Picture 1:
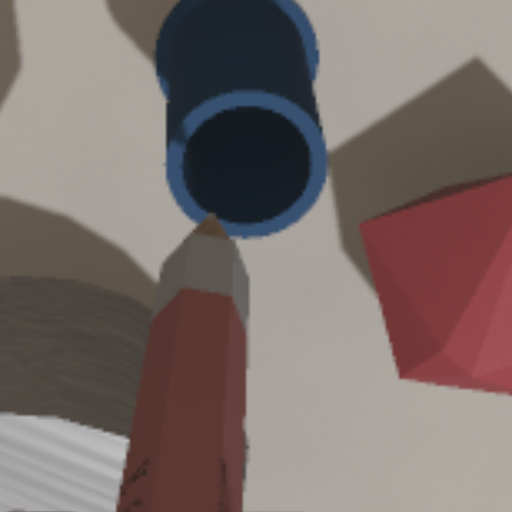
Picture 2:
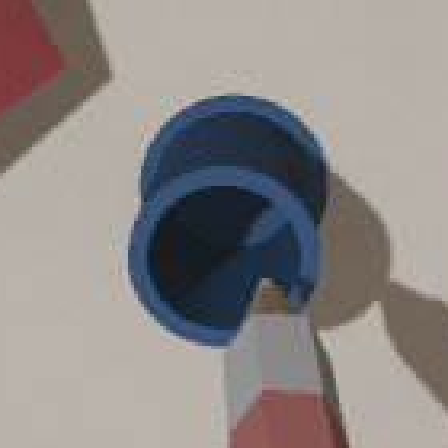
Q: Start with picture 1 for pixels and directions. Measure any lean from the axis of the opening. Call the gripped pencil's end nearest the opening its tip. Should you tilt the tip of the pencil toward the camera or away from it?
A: toward
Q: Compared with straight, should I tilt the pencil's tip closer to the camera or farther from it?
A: Closer to the camera.
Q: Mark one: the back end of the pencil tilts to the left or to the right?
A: left
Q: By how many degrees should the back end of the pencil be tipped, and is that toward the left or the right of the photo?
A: 2°, toward the right.
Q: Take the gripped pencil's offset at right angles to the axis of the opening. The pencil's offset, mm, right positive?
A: -4.7 mm
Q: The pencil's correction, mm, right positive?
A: 4.7 mm
